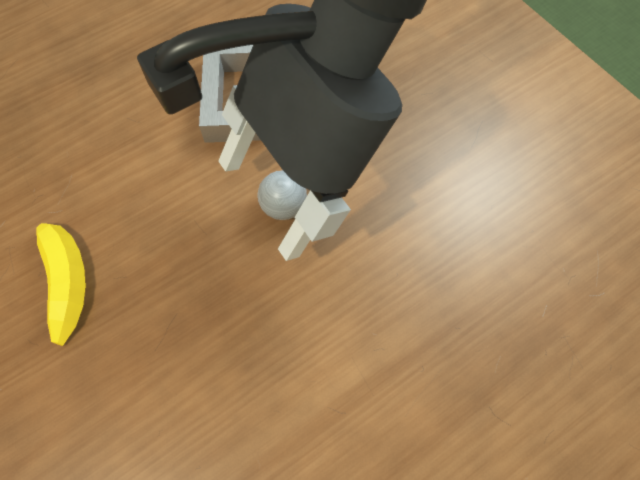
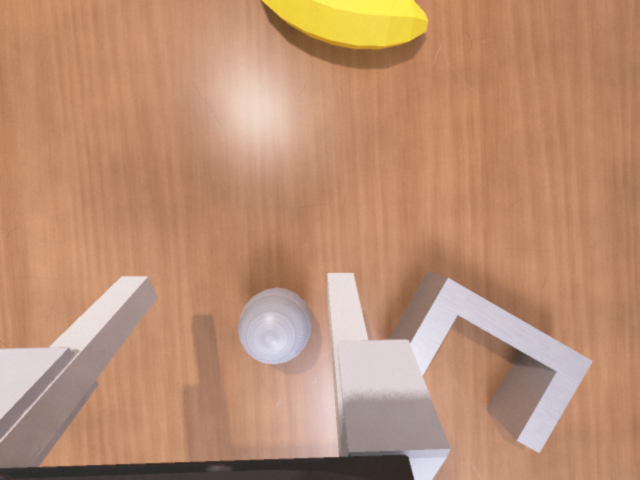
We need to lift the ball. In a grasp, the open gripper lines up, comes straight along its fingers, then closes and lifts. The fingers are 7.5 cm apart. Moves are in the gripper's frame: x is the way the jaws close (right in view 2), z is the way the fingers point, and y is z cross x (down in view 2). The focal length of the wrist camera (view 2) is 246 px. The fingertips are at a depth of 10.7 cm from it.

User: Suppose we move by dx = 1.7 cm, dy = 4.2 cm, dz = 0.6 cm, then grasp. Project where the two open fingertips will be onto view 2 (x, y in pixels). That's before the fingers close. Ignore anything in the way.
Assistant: [219, 337] and [357, 334]

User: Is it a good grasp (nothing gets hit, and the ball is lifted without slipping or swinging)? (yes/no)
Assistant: yes
